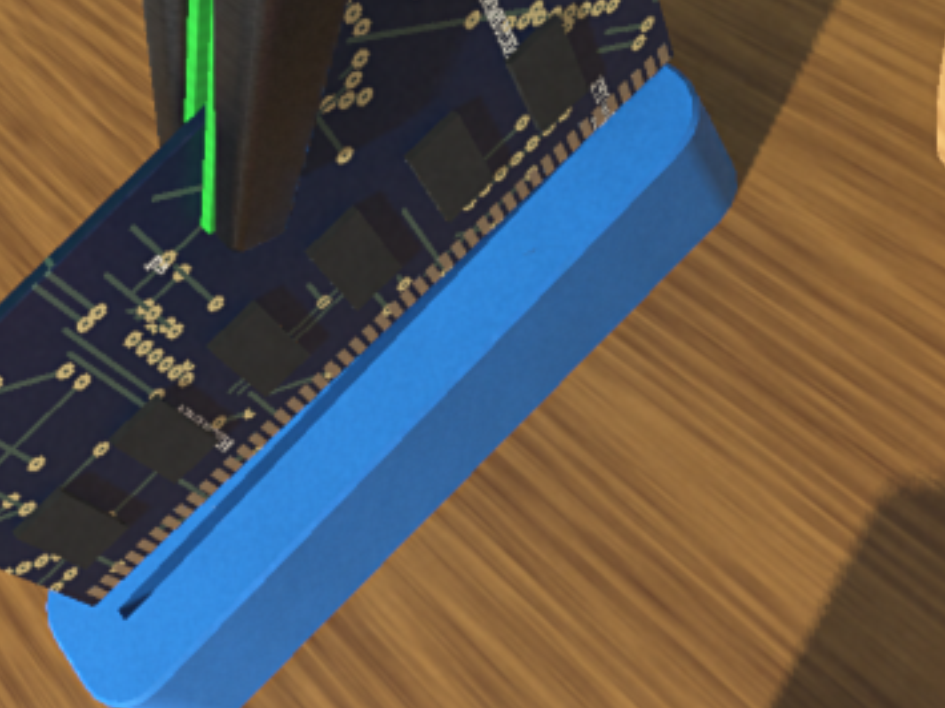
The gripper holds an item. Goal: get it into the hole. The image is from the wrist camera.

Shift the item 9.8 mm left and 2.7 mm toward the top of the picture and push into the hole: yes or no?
No. Tilt the item's tail end 5.5° left and 2.3° toward the bottom of the picture, pivoting on its leading end. Then make that move, and push it straight in.
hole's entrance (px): (358, 367)
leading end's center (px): (376, 332)
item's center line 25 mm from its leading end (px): (299, 245)
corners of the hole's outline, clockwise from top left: (596, 108), (608, 116), (134, 611), (126, 600)
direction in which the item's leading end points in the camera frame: [0.45, 0.40, 0.80]
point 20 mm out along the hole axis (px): (290, 320)
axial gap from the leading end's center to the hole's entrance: 17.5 mm
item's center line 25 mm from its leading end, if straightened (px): (278, 259)
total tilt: 5.9°
